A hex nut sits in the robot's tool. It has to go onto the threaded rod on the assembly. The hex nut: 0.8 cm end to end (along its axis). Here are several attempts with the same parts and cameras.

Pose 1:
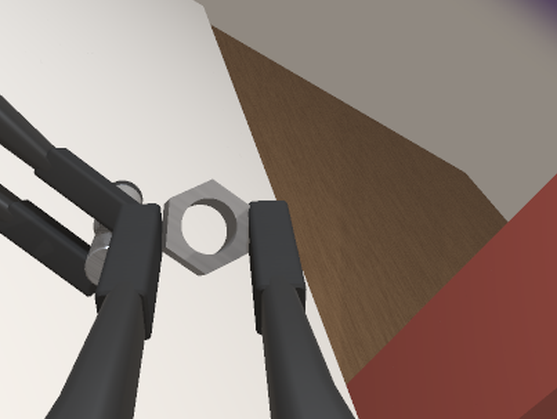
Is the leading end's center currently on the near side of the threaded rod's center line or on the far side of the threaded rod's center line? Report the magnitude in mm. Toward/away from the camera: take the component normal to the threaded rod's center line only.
near side, 12 mm
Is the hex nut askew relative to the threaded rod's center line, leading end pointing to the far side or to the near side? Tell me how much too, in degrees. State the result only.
far side, 22 deg
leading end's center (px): (201, 230)

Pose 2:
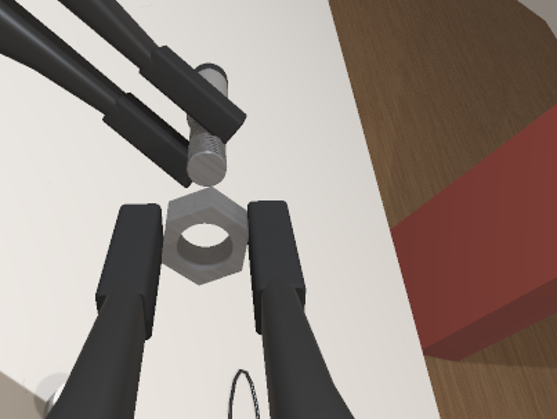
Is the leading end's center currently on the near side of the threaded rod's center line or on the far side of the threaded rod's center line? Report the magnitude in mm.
0 mm
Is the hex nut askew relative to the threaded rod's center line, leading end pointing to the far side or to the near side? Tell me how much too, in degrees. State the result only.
0 deg
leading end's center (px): (205, 224)

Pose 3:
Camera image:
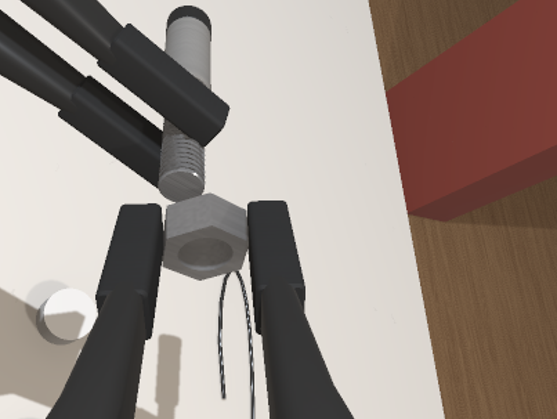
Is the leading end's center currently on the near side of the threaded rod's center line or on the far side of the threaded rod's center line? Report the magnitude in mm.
far side, 3 mm
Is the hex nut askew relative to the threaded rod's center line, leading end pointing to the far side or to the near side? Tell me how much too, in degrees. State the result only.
near side, 5 deg
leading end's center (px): (204, 221)
